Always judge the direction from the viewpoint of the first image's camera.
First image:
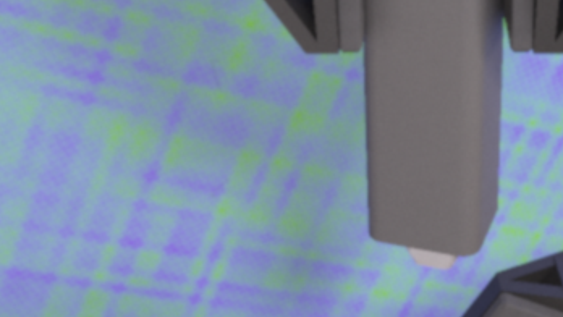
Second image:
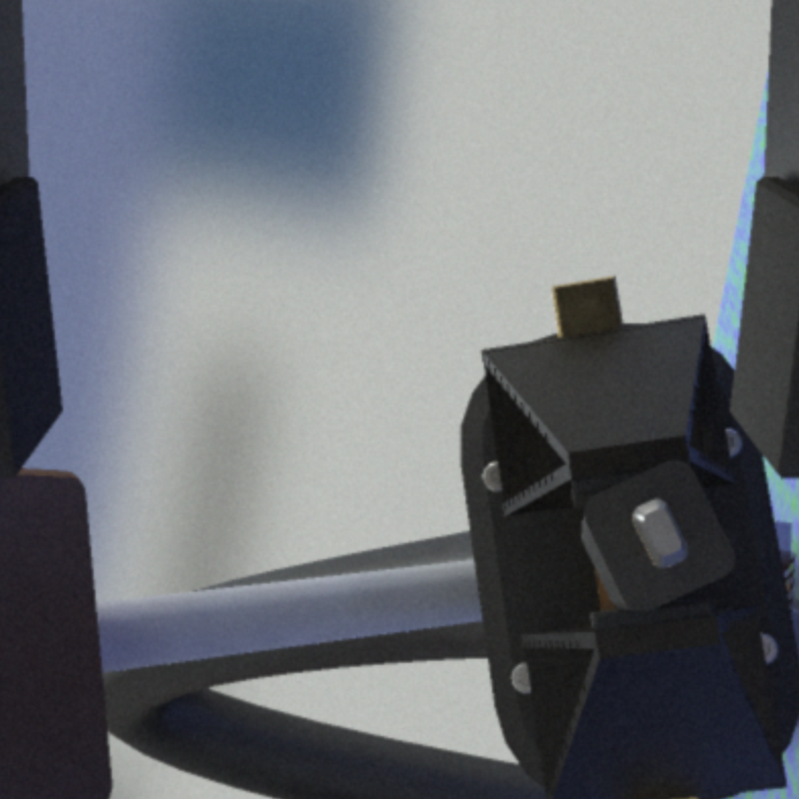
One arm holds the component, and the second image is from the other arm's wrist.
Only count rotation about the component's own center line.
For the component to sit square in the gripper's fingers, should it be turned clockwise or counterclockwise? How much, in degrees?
counterclockwise, 17°
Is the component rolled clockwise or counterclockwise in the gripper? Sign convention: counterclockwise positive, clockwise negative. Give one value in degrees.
-17
